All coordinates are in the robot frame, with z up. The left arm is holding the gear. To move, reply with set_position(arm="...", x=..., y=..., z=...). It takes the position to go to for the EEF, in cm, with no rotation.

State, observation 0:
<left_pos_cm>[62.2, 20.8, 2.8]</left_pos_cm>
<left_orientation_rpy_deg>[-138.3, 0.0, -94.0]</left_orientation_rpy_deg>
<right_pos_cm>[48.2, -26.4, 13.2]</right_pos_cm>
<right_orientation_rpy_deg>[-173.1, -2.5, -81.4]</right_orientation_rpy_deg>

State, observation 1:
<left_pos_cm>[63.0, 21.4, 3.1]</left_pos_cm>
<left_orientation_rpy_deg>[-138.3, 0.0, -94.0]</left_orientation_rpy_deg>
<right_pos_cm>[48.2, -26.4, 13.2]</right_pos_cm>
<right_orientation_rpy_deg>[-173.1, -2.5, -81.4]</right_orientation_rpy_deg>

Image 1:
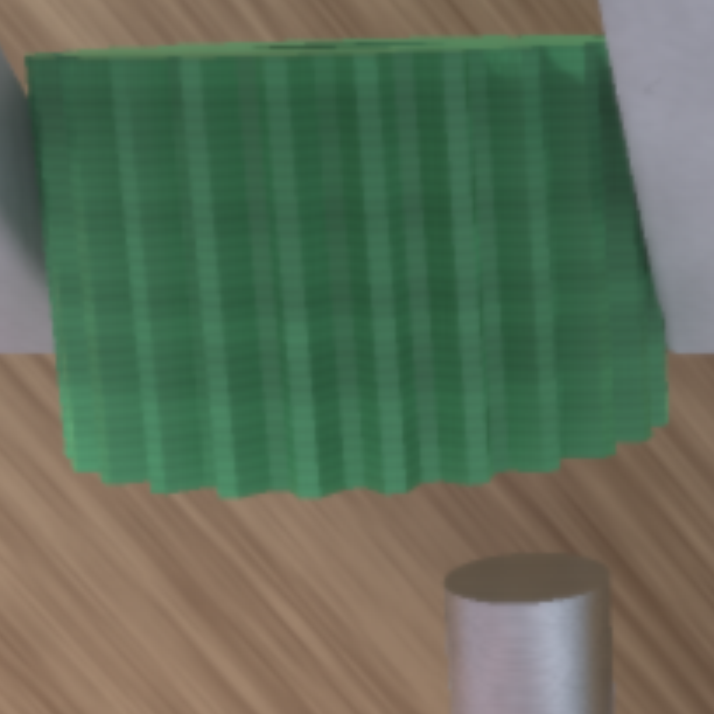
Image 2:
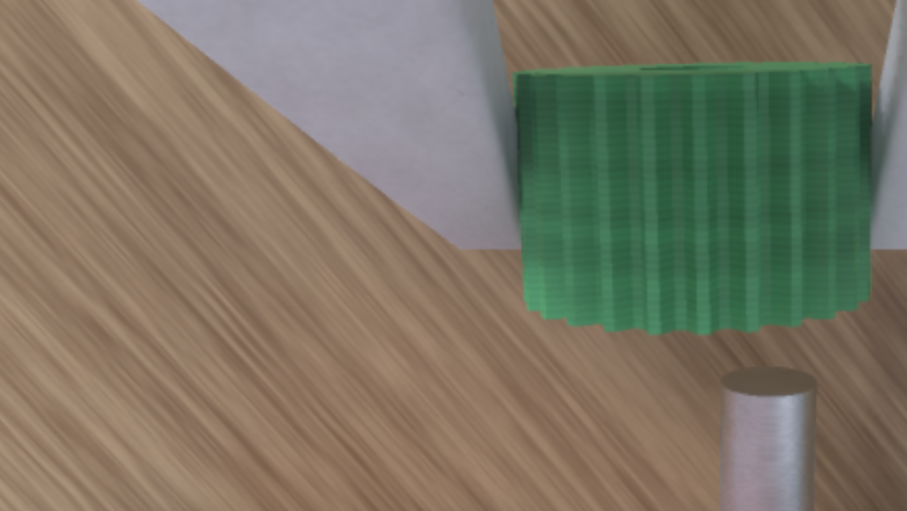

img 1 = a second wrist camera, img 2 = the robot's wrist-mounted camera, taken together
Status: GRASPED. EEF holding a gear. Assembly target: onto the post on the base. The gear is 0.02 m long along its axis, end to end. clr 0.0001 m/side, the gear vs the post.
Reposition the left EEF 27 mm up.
set_position(arm="left", x=63.0, y=21.4, z=5.8)
